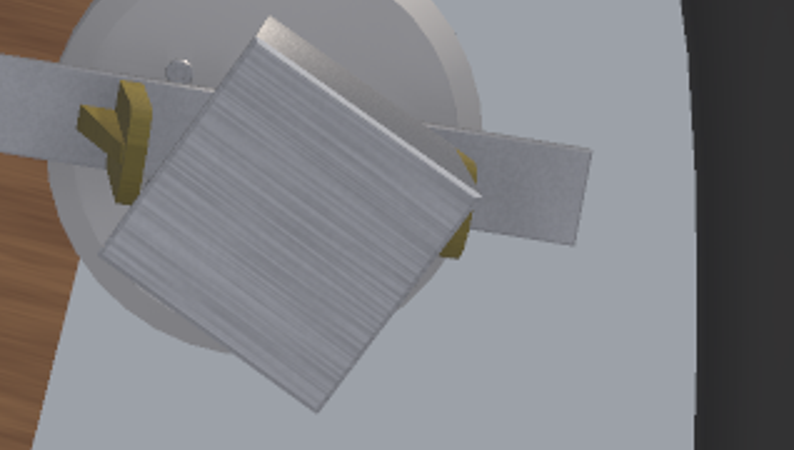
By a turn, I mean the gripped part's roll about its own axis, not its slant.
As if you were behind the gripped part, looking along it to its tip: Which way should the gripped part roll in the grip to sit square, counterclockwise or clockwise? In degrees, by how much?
26° clockwise
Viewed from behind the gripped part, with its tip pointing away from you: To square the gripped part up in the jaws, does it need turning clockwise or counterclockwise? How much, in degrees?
26° clockwise
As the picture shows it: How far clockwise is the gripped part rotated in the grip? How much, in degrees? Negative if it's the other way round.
26
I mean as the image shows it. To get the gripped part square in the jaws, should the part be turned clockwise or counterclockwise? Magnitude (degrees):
26° counterclockwise
